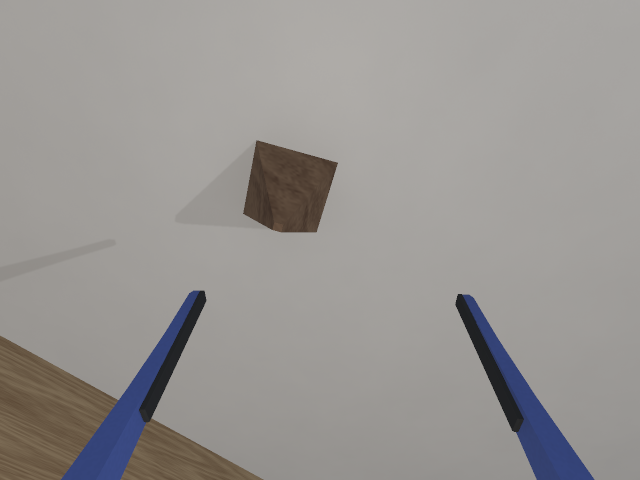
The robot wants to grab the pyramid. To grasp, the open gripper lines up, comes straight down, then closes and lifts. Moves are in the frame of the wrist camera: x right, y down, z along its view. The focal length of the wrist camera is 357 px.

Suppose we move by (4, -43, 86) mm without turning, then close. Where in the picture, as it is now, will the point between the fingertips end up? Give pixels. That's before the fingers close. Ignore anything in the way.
(332, 192)

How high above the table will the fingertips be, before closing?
31 mm

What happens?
It slips out as the fingers close.
